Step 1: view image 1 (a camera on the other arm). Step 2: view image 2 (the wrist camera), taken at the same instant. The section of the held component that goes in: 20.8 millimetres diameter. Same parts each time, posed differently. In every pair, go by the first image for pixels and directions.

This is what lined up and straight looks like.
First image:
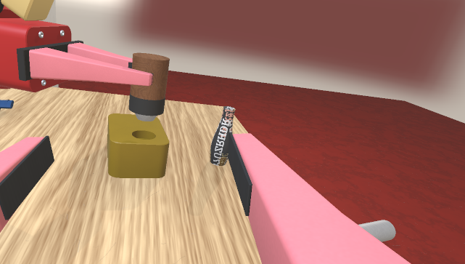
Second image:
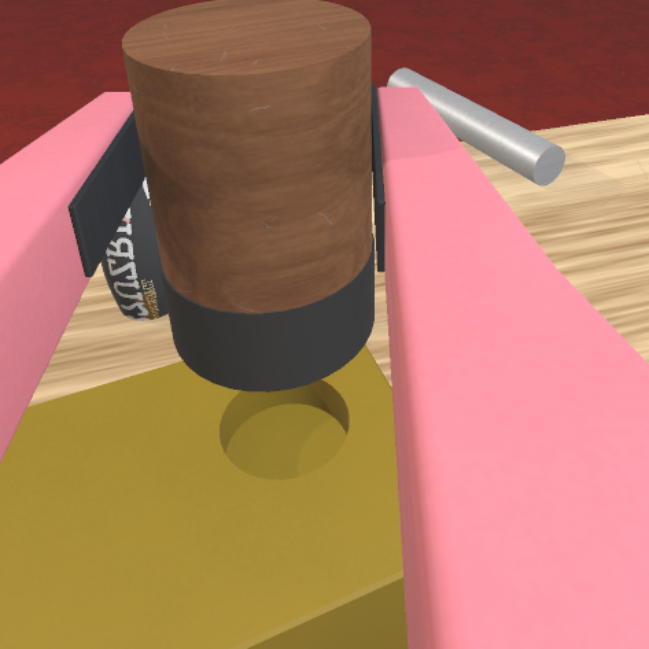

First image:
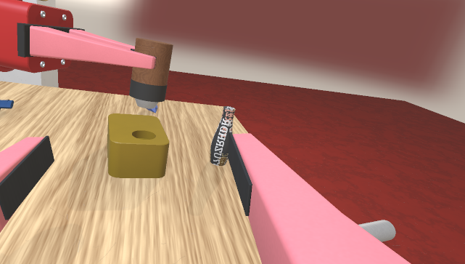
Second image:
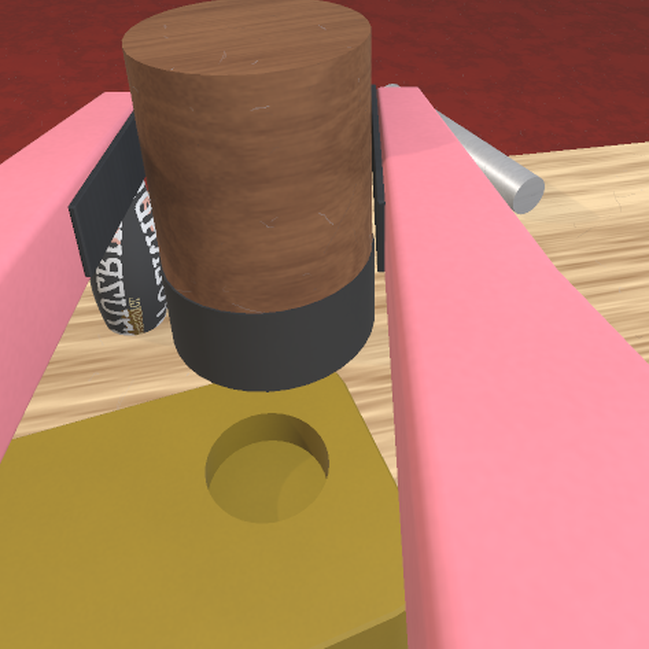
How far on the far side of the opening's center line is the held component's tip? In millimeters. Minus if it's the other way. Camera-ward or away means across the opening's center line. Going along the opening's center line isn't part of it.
-2
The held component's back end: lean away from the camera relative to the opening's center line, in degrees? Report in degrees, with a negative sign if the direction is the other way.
3.2
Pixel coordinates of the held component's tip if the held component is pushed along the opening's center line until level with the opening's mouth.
(143, 135)

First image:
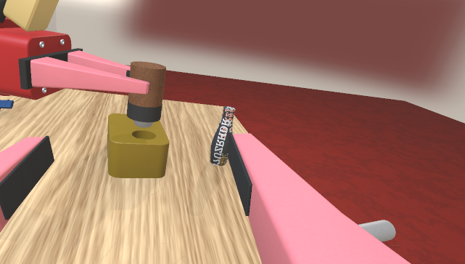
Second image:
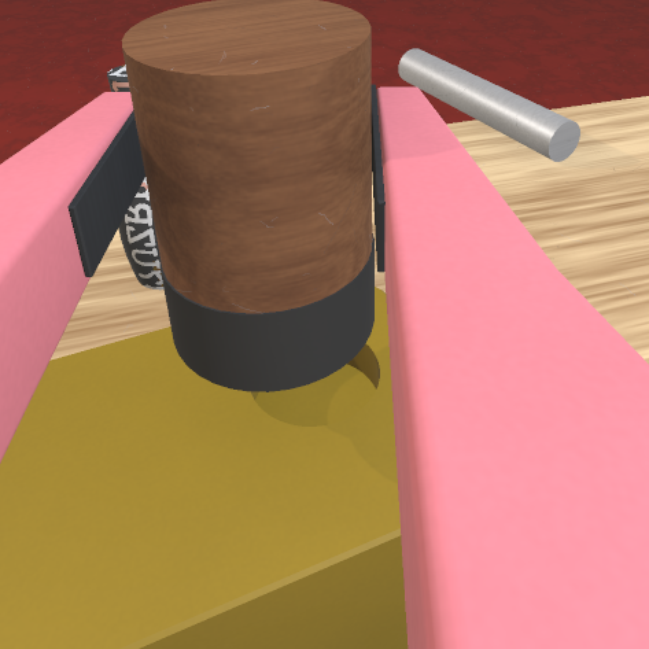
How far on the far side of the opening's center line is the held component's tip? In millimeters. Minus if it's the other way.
6
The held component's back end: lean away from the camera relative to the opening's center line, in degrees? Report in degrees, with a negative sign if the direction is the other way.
0.0
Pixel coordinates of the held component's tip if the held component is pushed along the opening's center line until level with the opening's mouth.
(142, 132)

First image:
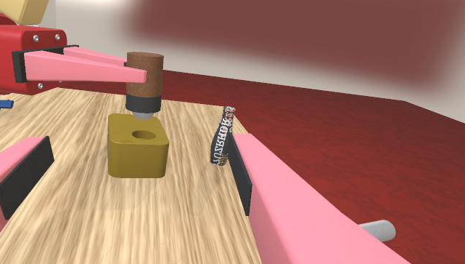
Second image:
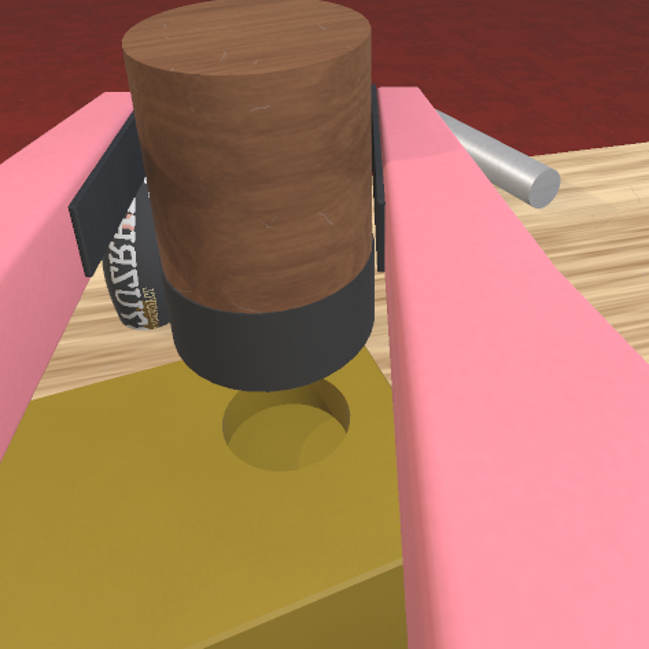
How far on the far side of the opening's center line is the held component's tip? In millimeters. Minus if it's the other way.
1
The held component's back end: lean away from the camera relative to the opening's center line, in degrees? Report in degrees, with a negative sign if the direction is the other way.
1.9
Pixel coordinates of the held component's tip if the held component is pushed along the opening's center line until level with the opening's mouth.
(141, 134)

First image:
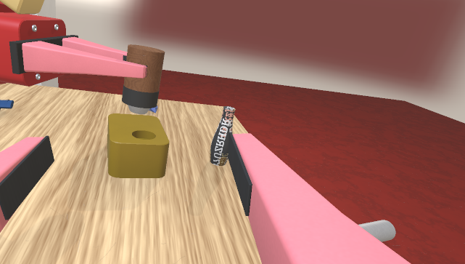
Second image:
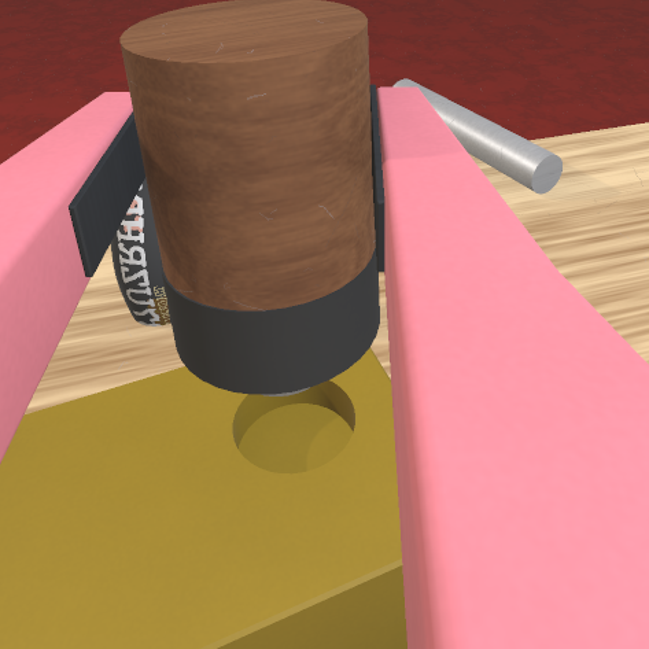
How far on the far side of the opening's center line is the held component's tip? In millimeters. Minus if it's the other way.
2
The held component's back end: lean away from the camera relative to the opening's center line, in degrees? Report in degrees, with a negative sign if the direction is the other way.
0.5
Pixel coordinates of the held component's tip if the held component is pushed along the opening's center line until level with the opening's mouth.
(136, 133)
